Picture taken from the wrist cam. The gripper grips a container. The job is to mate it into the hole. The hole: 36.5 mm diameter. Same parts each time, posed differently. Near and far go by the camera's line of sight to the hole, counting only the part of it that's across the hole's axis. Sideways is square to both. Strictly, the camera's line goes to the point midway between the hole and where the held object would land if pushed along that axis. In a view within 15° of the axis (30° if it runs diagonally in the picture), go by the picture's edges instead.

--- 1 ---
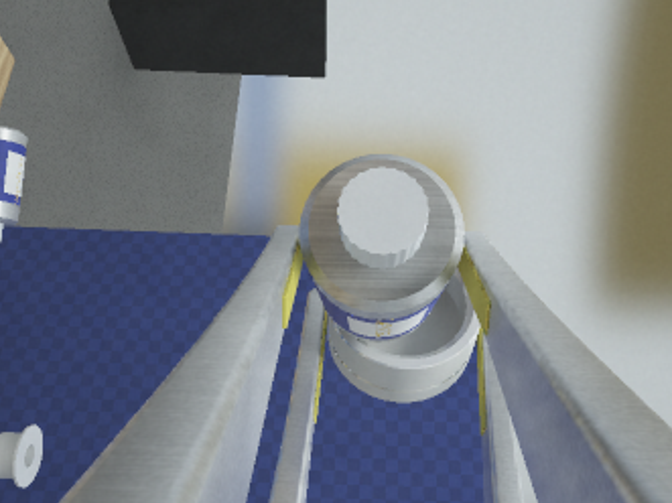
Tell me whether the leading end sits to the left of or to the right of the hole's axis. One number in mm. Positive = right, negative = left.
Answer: -8

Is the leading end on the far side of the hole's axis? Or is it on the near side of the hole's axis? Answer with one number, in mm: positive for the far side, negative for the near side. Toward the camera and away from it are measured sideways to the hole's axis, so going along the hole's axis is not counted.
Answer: -1

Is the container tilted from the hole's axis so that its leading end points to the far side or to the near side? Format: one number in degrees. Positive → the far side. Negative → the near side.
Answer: 22

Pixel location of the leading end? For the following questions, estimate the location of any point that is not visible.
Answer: [377, 284]

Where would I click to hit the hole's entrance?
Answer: [405, 296]

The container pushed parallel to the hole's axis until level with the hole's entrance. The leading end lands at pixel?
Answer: [376, 296]

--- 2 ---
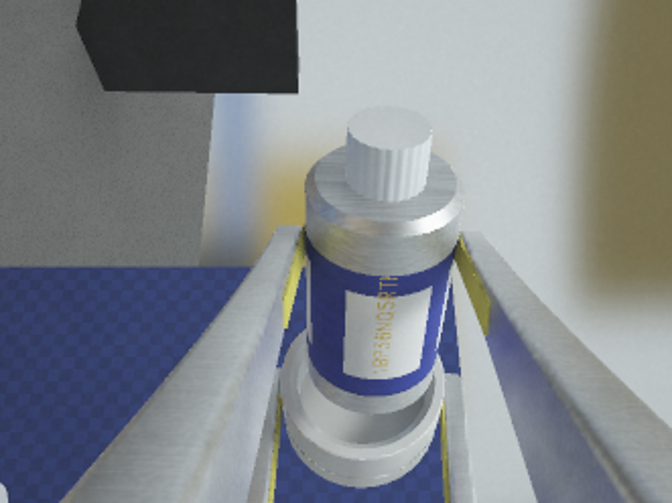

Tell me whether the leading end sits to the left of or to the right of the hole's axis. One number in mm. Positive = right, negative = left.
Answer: 2

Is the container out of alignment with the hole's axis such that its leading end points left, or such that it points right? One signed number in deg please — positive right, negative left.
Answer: 0

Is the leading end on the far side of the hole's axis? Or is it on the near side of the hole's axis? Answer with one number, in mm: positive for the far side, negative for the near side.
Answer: -2

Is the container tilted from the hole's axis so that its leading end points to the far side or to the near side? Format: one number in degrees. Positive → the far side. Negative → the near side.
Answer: -11

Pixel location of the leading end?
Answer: [370, 365]

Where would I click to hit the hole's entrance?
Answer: [362, 377]

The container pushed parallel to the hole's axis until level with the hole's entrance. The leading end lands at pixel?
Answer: [368, 384]

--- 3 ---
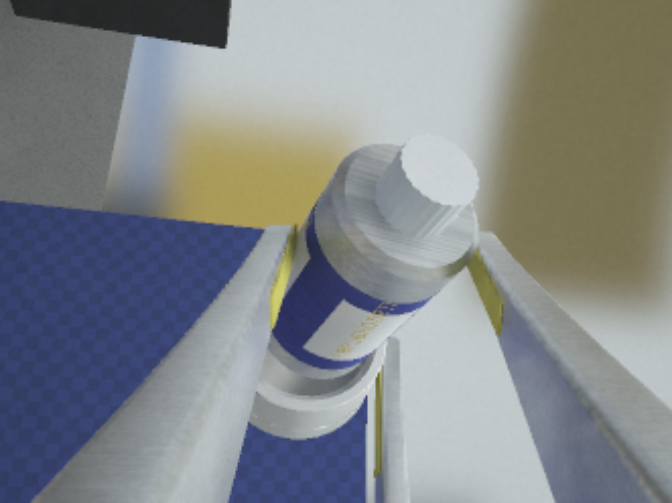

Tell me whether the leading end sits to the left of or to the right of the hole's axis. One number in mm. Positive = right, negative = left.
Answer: 1

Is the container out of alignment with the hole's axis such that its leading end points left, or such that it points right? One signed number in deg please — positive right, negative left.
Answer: -11

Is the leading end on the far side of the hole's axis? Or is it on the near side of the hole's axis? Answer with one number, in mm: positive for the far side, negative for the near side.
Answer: -1

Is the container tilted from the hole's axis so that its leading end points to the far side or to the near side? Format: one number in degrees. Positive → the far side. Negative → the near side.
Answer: 0

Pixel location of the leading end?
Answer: [314, 322]

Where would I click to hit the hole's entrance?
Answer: [307, 331]

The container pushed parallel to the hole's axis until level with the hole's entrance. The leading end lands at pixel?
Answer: [310, 335]

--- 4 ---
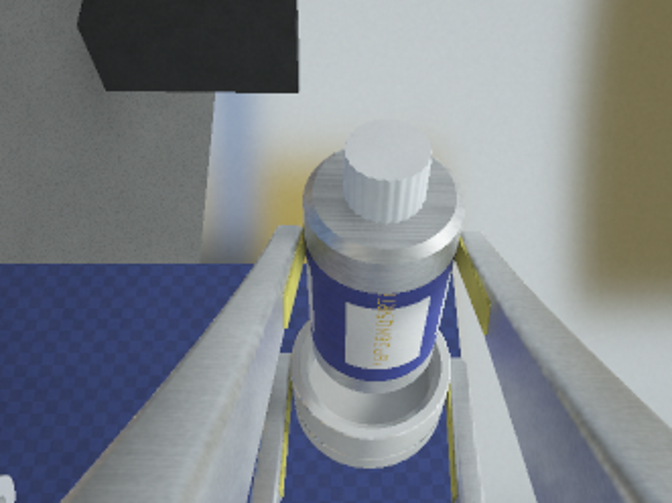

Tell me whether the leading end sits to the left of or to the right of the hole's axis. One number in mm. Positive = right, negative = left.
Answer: 0

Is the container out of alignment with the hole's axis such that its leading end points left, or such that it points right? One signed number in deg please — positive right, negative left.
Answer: 0

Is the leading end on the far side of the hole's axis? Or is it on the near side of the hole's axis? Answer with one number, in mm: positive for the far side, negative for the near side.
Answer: 0

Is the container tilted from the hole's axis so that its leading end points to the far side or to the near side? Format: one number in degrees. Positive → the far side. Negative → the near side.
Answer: 0

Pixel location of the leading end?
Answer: [372, 340]

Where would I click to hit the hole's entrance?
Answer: [370, 360]

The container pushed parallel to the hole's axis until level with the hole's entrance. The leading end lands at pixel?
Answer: [370, 360]

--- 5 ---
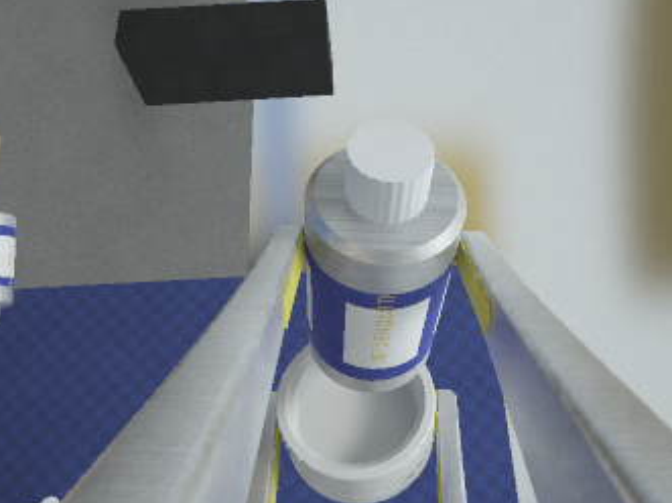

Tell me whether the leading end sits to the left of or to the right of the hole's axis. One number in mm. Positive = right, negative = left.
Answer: 6

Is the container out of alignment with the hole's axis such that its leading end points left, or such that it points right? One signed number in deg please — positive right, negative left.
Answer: -6

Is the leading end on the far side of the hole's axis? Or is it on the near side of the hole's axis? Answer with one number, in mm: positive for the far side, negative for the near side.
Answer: 8

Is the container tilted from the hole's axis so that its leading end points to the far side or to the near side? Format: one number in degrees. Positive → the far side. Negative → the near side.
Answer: 1

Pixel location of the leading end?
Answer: [369, 339]

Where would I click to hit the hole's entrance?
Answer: [354, 398]

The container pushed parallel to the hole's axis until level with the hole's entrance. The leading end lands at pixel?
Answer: [372, 369]

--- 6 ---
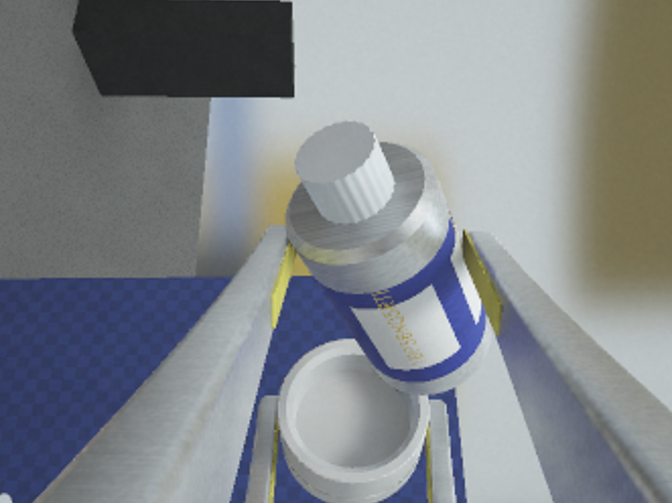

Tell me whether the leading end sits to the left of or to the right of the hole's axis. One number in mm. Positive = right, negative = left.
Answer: 19

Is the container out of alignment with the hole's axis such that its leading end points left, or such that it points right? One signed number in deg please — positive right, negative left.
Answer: 21

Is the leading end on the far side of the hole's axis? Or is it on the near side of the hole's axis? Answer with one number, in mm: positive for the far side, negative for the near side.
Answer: 7

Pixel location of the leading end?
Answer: [431, 341]

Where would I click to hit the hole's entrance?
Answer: [353, 405]

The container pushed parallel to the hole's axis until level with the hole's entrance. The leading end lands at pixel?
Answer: [419, 392]

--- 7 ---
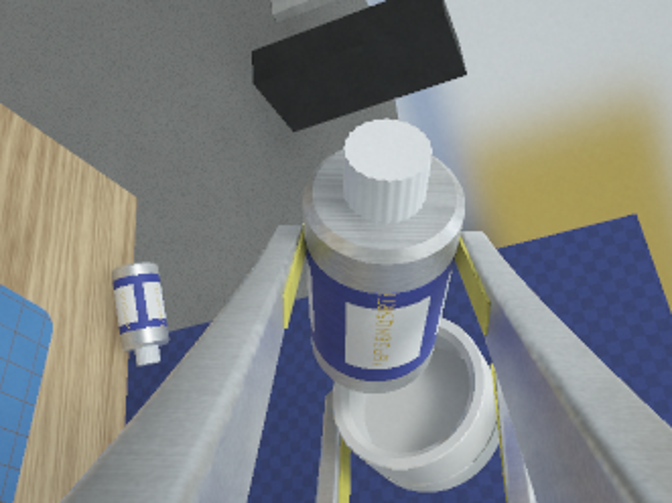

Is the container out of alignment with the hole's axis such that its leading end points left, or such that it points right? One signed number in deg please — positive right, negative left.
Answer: -21

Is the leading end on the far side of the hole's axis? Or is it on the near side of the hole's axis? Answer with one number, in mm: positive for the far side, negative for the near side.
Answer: 8

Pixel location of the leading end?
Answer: [372, 340]

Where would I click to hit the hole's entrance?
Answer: [405, 385]

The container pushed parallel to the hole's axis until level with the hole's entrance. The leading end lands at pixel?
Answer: [393, 365]

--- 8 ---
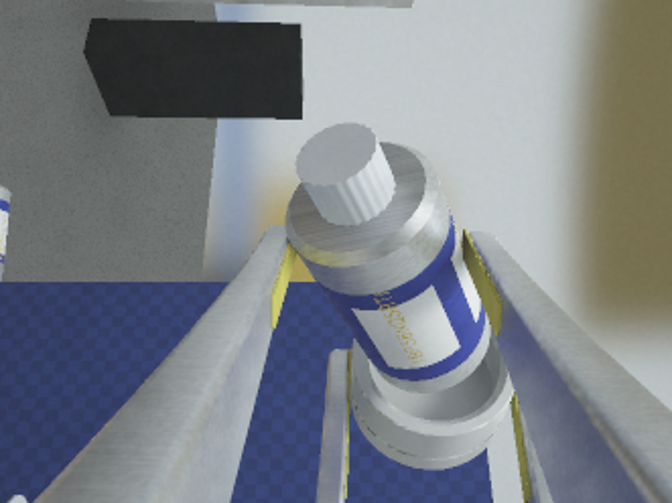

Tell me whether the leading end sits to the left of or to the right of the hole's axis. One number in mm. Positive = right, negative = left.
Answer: -2

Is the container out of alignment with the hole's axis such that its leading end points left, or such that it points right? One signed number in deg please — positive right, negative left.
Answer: 19

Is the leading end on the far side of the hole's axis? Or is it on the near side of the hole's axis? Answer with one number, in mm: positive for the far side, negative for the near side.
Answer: 0

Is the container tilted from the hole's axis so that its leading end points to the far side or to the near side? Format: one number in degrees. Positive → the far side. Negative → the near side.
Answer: 6

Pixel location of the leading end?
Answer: [430, 338]

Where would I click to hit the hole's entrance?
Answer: [434, 355]

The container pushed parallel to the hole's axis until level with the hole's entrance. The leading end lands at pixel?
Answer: [427, 352]
